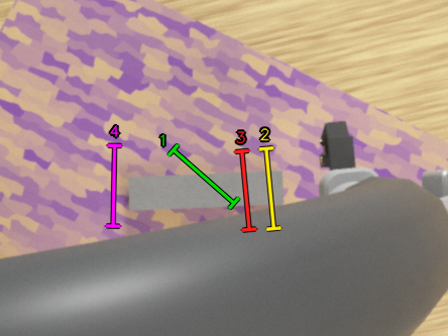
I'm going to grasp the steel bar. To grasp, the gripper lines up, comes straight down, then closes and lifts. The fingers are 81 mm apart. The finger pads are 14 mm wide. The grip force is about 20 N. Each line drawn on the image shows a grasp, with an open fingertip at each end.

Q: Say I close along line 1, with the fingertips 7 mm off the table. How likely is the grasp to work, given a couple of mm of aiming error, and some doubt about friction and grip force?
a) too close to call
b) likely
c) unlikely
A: c
